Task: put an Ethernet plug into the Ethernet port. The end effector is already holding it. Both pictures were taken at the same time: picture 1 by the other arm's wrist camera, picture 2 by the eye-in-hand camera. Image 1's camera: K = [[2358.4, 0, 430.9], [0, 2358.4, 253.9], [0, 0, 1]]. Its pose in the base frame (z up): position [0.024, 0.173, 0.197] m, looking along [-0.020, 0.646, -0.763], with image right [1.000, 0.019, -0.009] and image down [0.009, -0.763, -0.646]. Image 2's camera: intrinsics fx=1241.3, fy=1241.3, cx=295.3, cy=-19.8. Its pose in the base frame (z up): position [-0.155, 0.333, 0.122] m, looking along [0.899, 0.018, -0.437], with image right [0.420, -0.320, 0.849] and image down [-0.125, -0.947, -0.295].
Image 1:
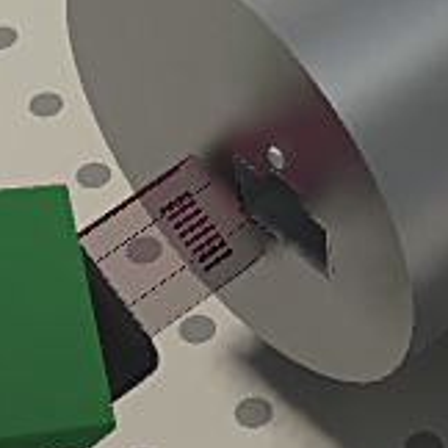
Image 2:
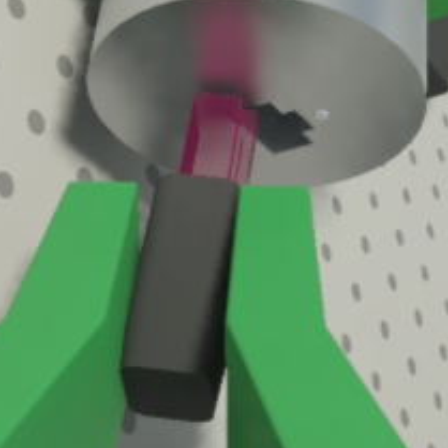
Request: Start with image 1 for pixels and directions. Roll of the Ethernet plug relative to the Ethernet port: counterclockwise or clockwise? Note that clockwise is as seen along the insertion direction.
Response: Clockwise
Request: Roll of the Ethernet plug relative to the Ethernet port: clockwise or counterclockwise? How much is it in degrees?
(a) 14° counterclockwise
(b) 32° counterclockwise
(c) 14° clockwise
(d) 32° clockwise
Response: d
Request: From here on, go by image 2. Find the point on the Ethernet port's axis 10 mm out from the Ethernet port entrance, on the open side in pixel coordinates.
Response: [266, 187]
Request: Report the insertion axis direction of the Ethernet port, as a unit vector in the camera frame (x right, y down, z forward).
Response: [0.07, -0.76, 0.64]
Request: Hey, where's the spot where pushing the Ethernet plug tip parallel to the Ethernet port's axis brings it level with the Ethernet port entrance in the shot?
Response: [221, 108]
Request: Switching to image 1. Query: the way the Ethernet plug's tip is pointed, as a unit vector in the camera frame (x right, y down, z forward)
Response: [0.73, -0.55, 0.40]
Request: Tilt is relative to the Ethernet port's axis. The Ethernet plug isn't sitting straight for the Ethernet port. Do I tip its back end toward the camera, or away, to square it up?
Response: Toward
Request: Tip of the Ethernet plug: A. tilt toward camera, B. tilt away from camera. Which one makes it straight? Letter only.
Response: B
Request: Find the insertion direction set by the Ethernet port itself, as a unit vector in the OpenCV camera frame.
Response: [0.71, -0.54, 0.45]
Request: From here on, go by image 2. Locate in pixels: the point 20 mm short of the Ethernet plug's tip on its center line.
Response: [197, 238]
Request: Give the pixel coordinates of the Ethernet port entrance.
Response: [272, 128]
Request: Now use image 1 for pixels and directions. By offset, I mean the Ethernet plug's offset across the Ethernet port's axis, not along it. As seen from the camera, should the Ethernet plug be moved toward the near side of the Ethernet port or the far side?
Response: near
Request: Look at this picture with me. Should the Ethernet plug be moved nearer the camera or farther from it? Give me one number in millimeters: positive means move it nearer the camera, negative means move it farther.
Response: +7.6 mm
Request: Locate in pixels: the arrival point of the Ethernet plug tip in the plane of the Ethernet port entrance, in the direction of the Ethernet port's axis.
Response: [232, 203]
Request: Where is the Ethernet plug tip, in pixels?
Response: [223, 210]
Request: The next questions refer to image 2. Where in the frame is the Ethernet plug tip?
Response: [220, 115]
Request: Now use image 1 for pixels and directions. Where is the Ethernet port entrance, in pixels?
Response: [283, 219]
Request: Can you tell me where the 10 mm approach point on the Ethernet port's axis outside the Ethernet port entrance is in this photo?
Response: [202, 278]
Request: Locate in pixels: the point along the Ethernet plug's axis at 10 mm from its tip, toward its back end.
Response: [141, 268]
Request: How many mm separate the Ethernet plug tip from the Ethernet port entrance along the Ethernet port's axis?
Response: 1.2 mm
